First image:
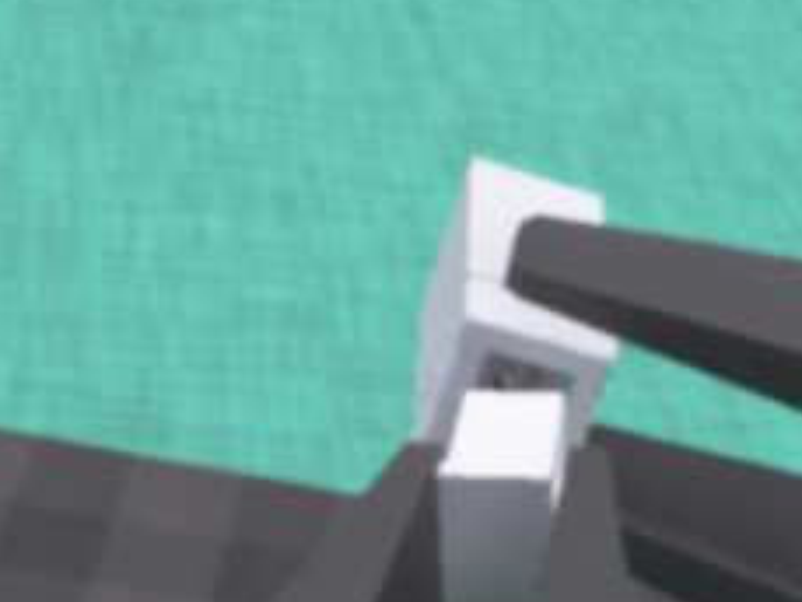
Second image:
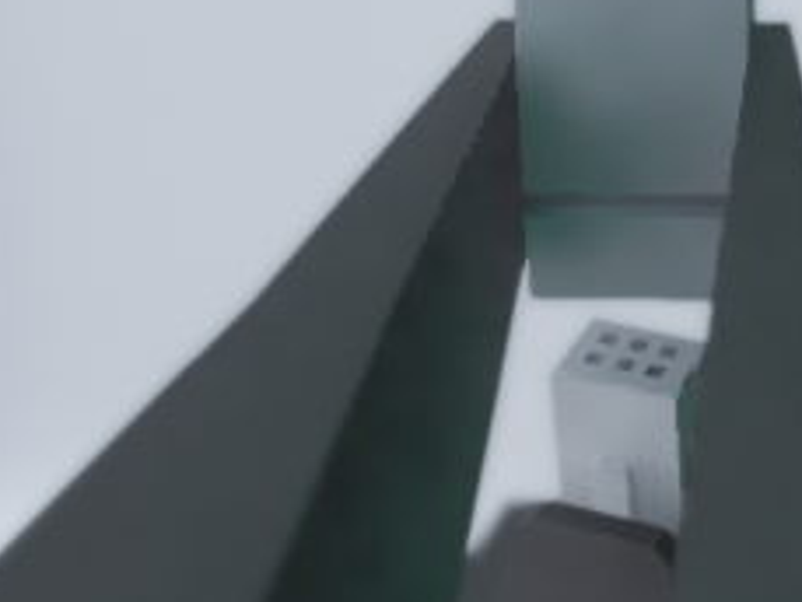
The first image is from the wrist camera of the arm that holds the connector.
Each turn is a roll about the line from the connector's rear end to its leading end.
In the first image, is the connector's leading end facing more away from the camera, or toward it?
Away
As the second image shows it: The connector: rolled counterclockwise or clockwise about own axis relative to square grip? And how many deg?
0°
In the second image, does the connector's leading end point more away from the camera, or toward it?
Toward
